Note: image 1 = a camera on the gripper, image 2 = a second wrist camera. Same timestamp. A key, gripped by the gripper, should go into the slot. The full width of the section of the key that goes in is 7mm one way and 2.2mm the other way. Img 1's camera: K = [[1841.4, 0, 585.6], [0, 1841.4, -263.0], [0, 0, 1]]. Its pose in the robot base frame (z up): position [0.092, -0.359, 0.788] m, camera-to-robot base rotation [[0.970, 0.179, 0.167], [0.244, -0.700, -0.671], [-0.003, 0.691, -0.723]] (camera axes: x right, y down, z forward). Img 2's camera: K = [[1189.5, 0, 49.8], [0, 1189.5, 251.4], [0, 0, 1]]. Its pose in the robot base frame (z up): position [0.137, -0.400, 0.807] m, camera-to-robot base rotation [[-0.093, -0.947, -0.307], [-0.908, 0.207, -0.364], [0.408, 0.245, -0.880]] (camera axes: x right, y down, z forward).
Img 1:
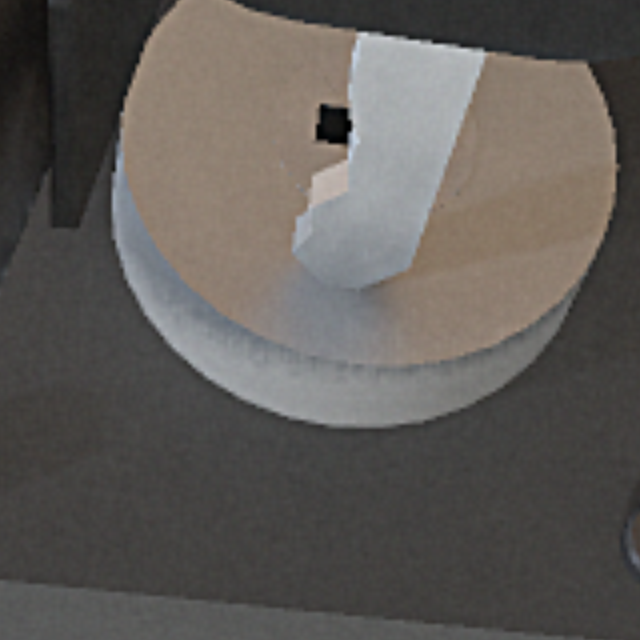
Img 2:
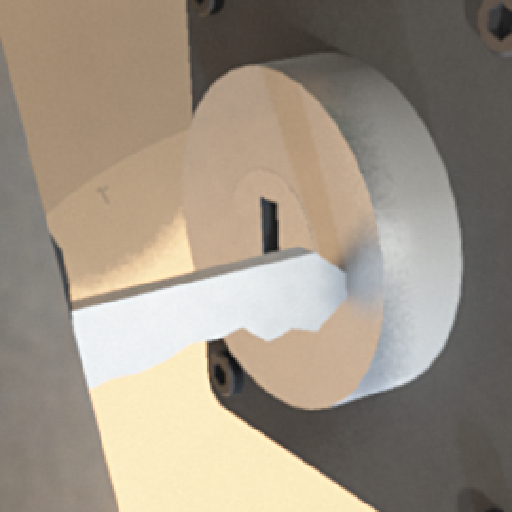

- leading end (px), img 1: x=343, y=270
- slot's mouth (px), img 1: x=376, y=131
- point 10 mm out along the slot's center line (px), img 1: x=405, y=37
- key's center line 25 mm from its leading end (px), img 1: x=423, y=12
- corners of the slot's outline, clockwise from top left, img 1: x=319, y=103, x=437, y=121, x=434, y=158, x=314, y=141
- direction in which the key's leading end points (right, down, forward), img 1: [-0.25, 0.71, 0.66]
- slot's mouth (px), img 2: x=270, y=239
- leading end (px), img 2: x=338, y=282
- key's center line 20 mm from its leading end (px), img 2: x=123, y=336
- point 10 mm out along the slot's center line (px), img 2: x=173, y=263
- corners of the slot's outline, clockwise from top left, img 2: x=260, y=196, x=278, y=202, x=281, y=283, x=263, y=275
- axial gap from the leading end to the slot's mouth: 0.2 mm
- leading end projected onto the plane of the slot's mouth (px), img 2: x=339, y=281
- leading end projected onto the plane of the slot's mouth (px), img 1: x=342, y=271
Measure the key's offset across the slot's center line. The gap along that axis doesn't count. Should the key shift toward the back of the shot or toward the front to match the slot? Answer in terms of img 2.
Toward the back
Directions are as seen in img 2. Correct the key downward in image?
No
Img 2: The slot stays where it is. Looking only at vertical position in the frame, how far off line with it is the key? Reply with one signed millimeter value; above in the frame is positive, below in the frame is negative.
-5.0 mm
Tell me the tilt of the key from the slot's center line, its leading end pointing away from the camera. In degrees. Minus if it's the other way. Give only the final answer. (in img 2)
-0.4
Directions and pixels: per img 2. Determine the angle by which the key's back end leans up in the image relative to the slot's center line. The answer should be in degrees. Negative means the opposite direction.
0.4
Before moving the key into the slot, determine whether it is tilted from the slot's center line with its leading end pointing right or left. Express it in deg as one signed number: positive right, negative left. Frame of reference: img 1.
-0.1
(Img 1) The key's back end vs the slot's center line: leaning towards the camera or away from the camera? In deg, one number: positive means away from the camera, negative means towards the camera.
0.6
